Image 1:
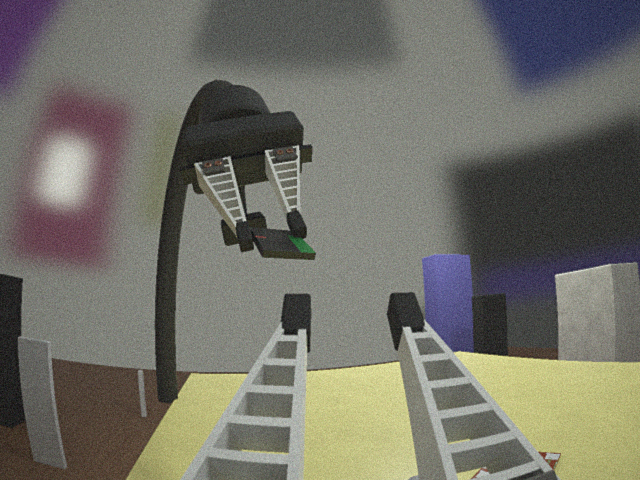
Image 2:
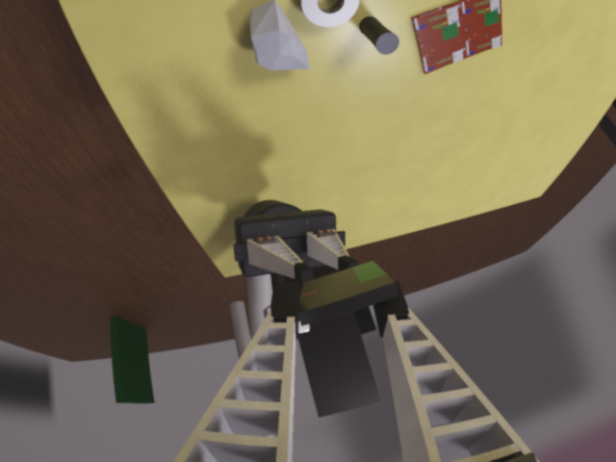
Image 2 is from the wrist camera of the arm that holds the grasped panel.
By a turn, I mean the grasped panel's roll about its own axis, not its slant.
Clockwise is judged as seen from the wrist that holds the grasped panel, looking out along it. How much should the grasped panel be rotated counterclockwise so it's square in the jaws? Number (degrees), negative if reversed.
-18

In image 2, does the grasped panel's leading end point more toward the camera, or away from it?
away

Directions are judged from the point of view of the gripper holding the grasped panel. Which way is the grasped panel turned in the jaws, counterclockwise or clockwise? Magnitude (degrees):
18° counterclockwise

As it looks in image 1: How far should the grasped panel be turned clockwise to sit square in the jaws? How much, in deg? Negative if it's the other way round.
-18

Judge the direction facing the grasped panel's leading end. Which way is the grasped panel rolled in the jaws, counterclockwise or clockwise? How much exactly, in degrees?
18° clockwise
